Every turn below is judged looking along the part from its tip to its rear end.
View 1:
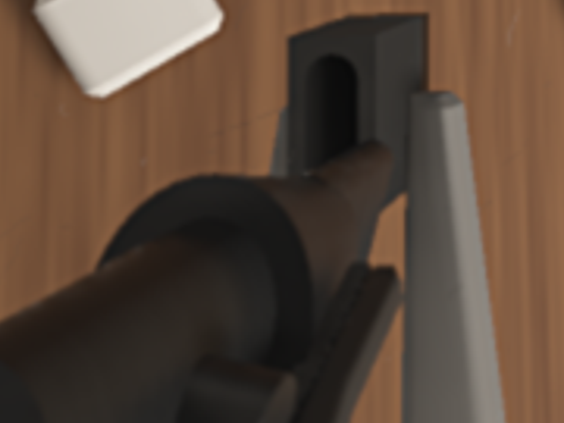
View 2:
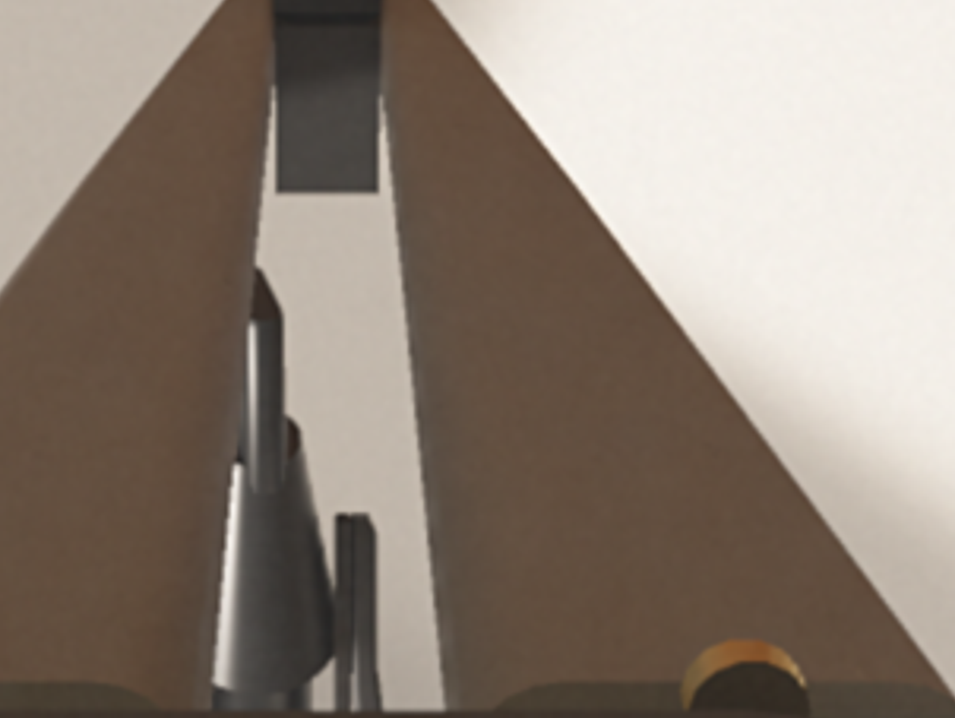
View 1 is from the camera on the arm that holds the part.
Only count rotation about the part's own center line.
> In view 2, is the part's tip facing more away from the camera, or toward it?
Toward

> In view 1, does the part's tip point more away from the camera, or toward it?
Away

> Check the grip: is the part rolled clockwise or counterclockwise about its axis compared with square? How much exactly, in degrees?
Counterclockwise, 14.3°
